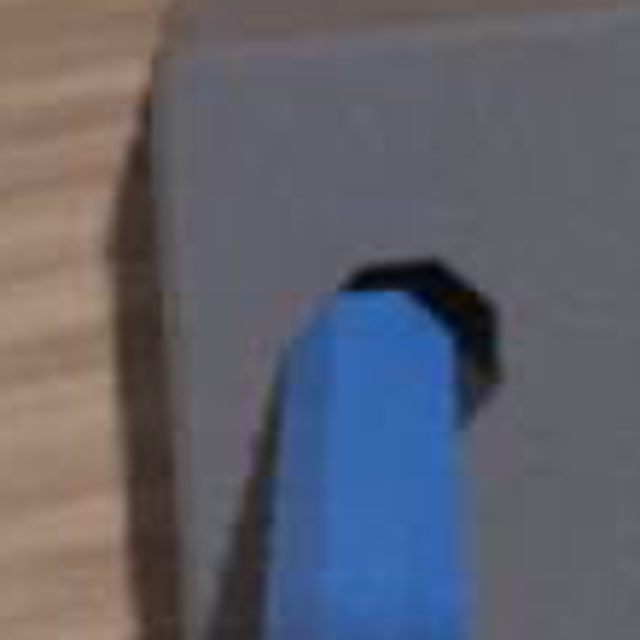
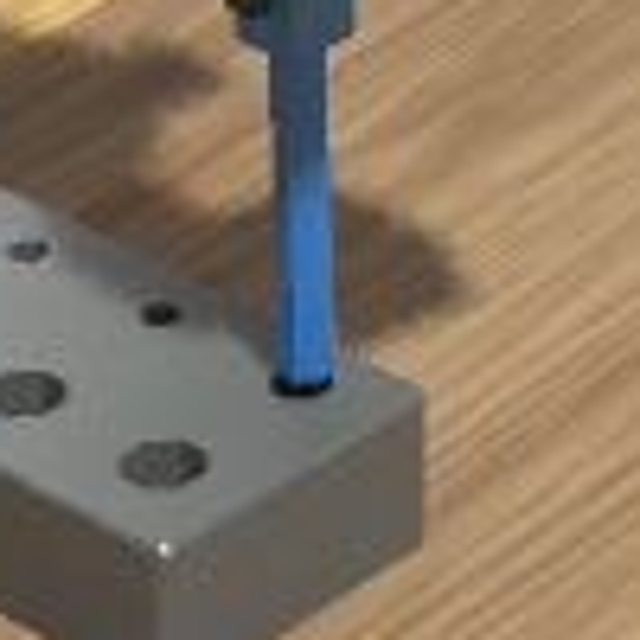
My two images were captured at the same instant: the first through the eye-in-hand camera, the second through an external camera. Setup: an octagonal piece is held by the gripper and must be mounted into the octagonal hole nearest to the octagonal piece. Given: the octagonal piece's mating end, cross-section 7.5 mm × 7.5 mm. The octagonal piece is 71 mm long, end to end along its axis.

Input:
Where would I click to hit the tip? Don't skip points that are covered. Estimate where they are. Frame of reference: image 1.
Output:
(370, 372)
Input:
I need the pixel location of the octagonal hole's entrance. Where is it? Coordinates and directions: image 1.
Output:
(404, 358)
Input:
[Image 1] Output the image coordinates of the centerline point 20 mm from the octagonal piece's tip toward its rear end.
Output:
(366, 595)
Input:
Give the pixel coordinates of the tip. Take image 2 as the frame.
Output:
(308, 369)
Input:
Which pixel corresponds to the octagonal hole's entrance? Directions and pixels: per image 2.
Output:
(300, 382)
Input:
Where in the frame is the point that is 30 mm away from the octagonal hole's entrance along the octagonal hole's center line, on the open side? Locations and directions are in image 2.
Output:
(298, 192)
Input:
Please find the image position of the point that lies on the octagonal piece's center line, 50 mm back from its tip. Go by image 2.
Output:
(295, 35)
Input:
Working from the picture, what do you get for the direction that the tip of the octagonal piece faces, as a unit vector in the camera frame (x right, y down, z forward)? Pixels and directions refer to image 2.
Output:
[0.10, 0.77, 0.63]
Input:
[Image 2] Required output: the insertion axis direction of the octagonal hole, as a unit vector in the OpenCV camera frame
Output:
[0.08, 0.73, 0.67]
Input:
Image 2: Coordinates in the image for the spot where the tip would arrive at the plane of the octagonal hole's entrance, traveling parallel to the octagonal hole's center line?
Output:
(308, 377)
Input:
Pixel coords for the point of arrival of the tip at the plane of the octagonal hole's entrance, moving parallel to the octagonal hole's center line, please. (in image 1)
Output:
(370, 361)
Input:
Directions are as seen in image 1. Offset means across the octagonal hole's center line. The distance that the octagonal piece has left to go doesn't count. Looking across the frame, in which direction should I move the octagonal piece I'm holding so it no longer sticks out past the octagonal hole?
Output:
To the right.
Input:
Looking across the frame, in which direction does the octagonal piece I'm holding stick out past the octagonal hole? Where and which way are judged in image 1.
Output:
To the left.
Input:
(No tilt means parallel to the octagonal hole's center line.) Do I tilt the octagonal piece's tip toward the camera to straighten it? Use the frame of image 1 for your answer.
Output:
No.
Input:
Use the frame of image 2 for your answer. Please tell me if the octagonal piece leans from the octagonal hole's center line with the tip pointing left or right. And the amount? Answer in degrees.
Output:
right, 1 degree
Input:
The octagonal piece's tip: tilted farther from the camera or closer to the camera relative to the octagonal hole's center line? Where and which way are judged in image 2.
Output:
closer
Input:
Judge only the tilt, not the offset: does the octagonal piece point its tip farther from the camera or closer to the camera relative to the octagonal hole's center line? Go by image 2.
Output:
closer
